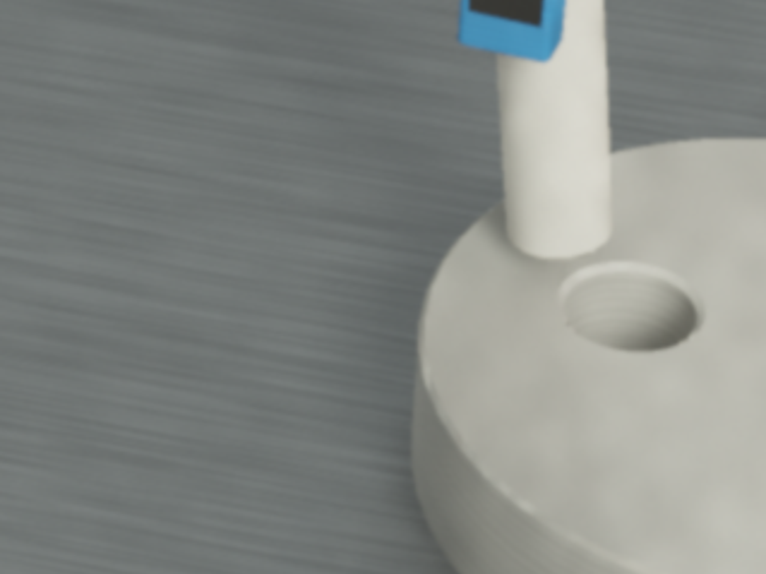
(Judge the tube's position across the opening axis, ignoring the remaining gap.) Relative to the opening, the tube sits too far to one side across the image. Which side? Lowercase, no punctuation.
left
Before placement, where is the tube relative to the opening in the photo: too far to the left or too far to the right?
It's too far to the left.
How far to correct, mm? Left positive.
-11.0 mm
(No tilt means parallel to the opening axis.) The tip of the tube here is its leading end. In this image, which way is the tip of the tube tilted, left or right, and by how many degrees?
Right, 7 degrees
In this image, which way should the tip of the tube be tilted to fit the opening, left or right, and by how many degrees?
Left, 7 degrees
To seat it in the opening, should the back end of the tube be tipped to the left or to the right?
right
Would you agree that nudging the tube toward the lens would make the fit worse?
No
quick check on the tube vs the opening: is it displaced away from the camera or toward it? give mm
away from the camera, 11.0 mm
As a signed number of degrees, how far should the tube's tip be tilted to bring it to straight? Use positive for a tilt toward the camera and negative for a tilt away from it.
-2°
